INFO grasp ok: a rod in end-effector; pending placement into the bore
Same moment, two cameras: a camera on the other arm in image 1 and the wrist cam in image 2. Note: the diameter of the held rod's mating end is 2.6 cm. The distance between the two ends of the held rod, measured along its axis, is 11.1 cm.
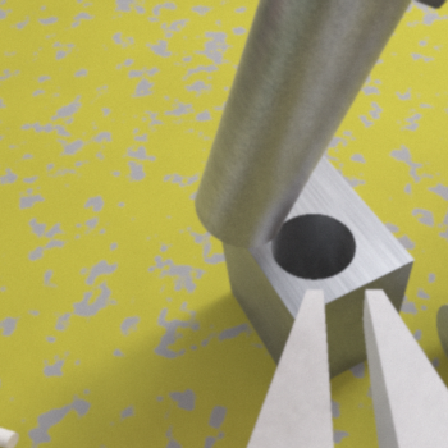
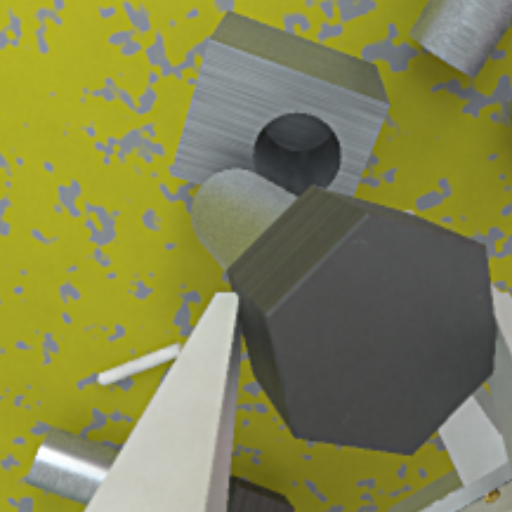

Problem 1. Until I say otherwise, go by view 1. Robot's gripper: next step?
Tilt the rod's tail end 20° left and 6° away from the camera, pivoting on its tip. Move the rod 21.6 mm right and 3.3 mm towards the camera. Then slide it straight in.
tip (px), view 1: (239,209)
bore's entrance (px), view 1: (313,245)
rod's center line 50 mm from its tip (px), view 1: (299,75)
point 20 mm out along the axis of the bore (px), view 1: (314,200)
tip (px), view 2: (235,213)
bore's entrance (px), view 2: (297,156)
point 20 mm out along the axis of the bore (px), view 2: (295,179)
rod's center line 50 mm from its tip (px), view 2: (284,254)
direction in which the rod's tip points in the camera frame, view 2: [-0.31, -0.29, 0.91]
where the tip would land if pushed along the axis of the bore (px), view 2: (239,196)
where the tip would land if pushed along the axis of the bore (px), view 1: (243,240)
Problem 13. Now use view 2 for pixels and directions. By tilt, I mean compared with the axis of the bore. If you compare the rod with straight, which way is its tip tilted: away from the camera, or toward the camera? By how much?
Away from the camera, 14 degrees
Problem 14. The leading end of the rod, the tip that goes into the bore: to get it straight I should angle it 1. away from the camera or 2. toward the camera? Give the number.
2
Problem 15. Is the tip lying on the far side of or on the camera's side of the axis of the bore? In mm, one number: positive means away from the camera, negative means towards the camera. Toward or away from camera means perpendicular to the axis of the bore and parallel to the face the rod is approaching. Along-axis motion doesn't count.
+15.5
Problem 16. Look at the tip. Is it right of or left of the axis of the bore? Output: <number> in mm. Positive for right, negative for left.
-15.4
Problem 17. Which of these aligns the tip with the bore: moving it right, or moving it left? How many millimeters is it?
right, 15.4 mm
